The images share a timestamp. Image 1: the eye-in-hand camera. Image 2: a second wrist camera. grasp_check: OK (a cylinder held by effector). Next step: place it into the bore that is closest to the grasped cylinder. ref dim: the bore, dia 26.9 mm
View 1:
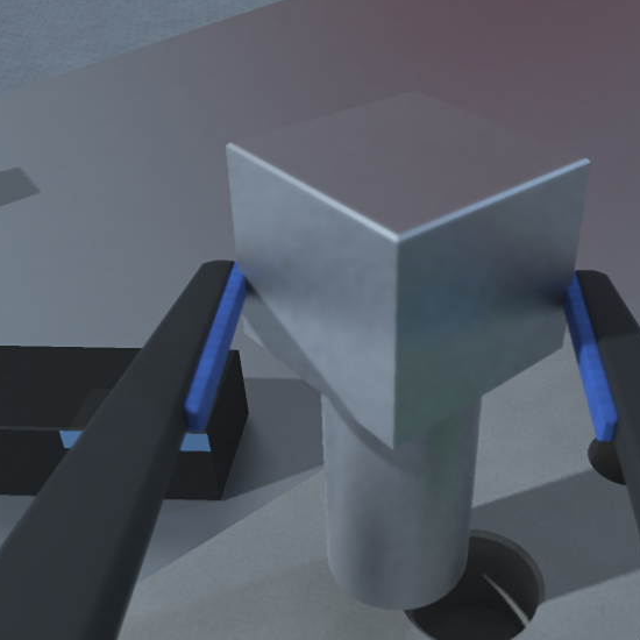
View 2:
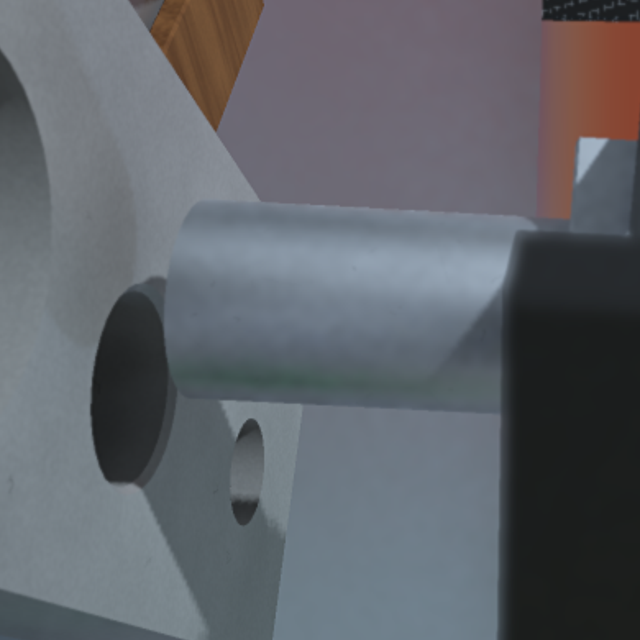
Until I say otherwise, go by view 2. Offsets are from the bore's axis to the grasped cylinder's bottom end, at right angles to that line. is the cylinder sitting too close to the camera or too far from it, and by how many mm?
too close to the camera, 7.4 mm

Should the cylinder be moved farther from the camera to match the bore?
Yes

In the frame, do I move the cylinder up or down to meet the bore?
down

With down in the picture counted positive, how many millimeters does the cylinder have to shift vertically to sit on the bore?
12.2 mm

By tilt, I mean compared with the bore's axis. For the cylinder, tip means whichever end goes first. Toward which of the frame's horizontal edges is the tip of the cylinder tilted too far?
Toward the top edge

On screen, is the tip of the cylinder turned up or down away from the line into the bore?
up
